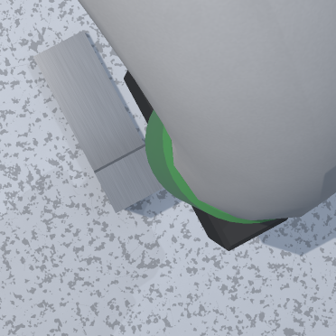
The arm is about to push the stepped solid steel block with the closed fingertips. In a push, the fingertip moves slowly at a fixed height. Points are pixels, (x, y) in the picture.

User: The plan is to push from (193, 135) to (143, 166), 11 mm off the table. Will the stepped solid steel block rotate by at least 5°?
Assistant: Yes
